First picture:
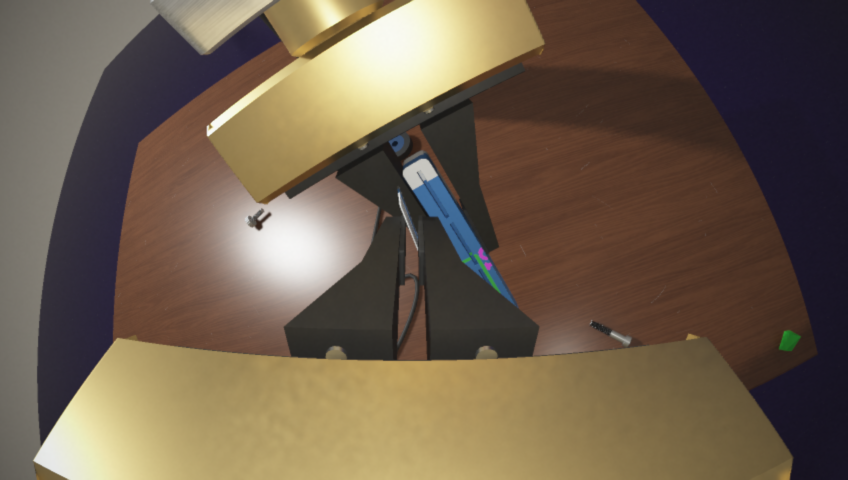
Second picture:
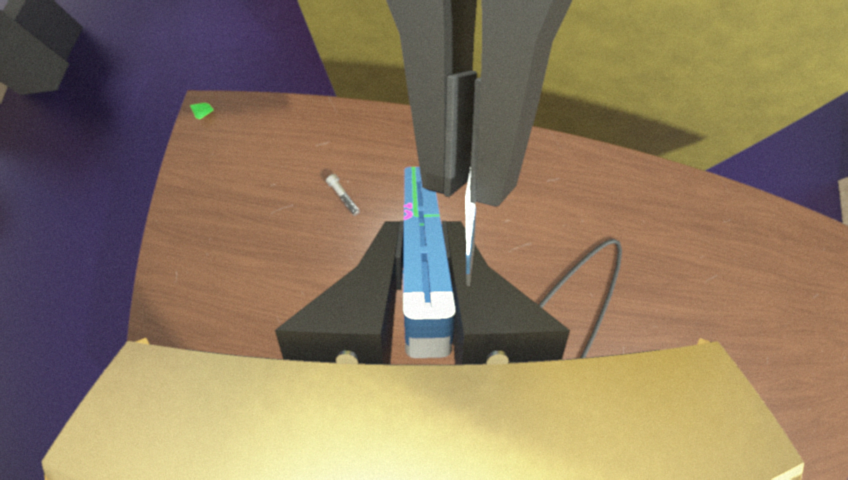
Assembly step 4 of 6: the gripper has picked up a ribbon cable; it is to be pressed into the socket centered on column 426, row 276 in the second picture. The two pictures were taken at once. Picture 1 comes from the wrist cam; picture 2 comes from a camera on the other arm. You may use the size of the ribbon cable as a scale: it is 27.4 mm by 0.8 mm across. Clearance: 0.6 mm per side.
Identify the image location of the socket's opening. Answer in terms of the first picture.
(433, 195)
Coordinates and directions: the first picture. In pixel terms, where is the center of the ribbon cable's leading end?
(408, 211)
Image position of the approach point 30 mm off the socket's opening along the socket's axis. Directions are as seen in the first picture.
(437, 220)
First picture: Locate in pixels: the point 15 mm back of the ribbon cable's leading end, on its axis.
(410, 223)
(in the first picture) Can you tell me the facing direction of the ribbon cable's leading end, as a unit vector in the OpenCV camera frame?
[-0.10, -0.43, 0.90]
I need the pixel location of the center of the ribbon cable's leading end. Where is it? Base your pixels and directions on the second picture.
(471, 257)
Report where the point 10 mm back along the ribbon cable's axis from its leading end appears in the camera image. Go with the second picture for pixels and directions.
(471, 228)
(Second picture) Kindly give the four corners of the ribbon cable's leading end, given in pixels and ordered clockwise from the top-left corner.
(473, 235), (475, 235), (469, 285), (466, 285)
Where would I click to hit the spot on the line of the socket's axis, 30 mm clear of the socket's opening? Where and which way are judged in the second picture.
(426, 186)
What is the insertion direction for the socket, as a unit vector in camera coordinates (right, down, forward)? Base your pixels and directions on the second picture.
[0.00, 0.86, 0.51]
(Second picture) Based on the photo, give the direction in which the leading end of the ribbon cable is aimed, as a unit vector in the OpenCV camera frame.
[0.07, 0.86, 0.51]
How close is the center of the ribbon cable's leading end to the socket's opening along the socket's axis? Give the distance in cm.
0.81 cm
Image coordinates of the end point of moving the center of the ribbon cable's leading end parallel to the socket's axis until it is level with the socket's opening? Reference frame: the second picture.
(469, 279)
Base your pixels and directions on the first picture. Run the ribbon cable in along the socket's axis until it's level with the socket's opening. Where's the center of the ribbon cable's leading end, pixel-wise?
(408, 205)
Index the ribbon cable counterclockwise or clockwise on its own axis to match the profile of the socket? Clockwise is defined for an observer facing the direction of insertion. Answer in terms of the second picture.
counterclockwise
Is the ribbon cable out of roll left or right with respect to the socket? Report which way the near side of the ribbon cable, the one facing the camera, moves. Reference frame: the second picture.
left
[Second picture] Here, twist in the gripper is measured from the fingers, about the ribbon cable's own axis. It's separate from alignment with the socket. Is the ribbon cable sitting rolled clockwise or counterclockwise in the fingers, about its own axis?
counterclockwise
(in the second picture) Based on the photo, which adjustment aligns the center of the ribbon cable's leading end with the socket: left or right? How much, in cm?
1.35 cm left
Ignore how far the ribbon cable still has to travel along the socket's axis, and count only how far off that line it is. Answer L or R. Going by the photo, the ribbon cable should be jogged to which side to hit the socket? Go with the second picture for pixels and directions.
L
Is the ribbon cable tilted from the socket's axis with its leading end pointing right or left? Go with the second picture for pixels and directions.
right
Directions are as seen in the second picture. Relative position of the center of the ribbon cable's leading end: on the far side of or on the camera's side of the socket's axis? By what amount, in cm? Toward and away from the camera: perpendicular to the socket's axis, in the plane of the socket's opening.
0.05 cm to the camera's side
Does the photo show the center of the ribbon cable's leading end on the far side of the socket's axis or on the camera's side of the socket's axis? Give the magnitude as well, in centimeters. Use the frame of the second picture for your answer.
0.05 cm to the camera's side
